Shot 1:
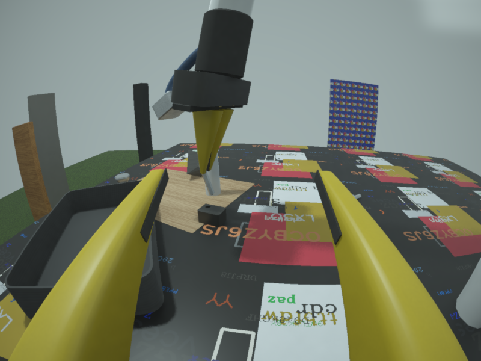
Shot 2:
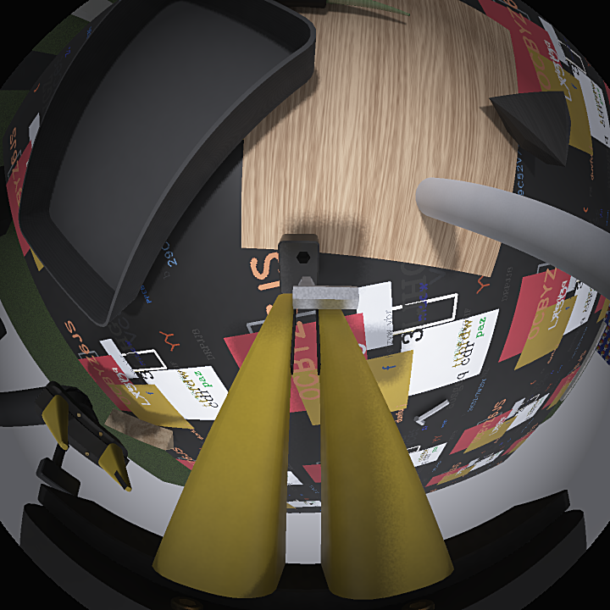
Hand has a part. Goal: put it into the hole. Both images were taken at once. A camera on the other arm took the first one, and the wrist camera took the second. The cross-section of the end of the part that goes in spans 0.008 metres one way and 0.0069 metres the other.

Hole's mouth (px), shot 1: (207, 206)
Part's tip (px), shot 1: (212, 194)
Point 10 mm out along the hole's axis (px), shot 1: (207, 200)
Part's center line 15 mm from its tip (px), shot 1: (208, 184)
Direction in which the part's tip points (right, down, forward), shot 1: [0.32, 0.93, 0.20]
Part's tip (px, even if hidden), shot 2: (306, 283)
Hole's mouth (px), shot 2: (303, 257)
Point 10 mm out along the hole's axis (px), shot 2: (303, 263)
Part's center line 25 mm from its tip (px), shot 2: (306, 289)
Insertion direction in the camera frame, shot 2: [0.01, -0.50, 0.87]
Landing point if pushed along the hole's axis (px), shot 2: (306, 269)
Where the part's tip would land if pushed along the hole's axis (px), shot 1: (213, 207)
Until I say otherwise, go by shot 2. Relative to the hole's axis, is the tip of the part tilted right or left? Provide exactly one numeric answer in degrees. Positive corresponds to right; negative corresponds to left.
1
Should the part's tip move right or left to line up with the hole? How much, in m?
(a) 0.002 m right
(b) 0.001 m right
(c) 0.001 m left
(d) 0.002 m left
d
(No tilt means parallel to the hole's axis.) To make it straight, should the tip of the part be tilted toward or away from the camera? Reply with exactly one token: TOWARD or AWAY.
TOWARD
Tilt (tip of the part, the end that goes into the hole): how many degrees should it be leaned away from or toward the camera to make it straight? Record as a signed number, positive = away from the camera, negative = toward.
-19°
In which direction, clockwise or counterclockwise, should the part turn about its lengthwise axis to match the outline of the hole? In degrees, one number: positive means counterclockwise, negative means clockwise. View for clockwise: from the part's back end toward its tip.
0
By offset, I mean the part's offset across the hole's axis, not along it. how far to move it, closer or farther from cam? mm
closer, 7 mm
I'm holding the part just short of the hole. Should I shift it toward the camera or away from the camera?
I should shift it toward the camera.
